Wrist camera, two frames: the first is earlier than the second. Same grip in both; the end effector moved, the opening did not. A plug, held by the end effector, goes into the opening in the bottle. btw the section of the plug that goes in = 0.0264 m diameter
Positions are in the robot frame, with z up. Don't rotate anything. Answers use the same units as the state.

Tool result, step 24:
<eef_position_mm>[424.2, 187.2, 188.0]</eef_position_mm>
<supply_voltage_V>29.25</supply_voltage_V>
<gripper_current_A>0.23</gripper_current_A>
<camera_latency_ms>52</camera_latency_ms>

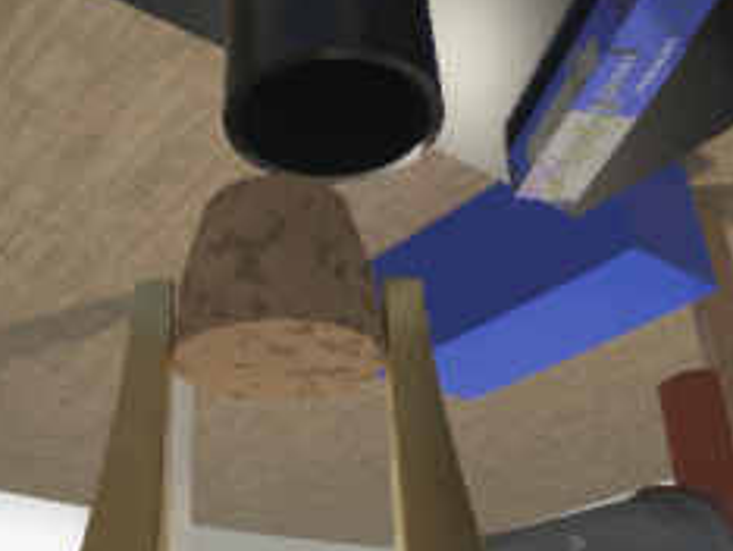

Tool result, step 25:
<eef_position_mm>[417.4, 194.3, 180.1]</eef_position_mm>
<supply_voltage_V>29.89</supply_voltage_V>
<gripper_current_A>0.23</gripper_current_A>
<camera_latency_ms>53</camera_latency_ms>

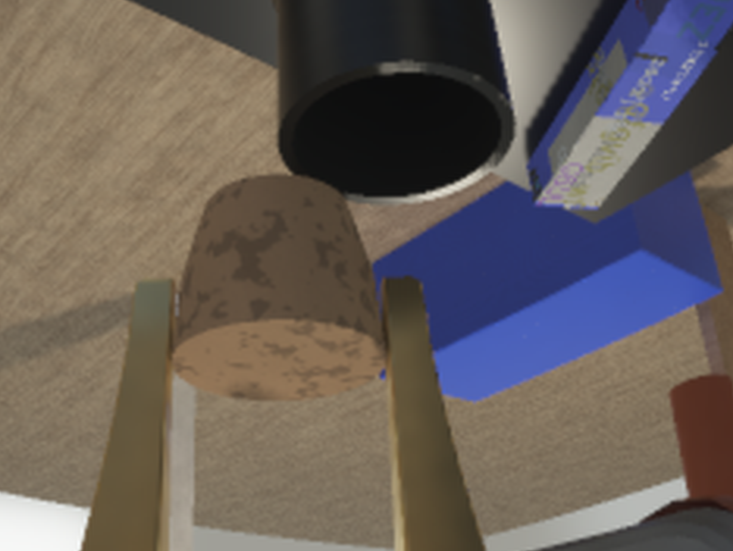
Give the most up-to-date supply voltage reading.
29.89 V
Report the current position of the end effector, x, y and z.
[417.4, 194.3, 180.1]
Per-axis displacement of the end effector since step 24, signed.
[-6.8, 7.1, -7.9]
